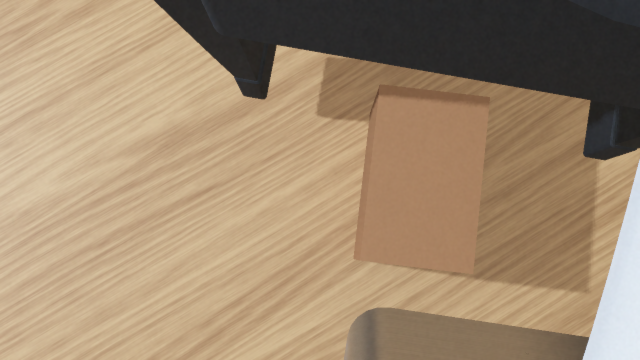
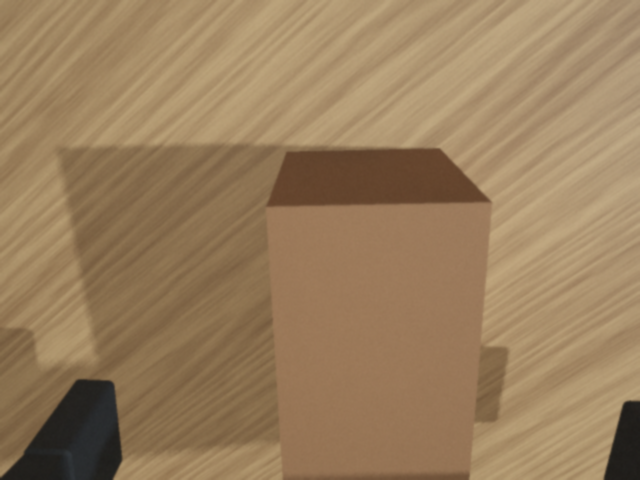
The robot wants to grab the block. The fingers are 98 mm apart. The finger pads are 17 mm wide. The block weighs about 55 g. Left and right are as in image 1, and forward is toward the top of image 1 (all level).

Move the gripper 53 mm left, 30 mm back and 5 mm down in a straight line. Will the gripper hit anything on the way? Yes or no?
Yes
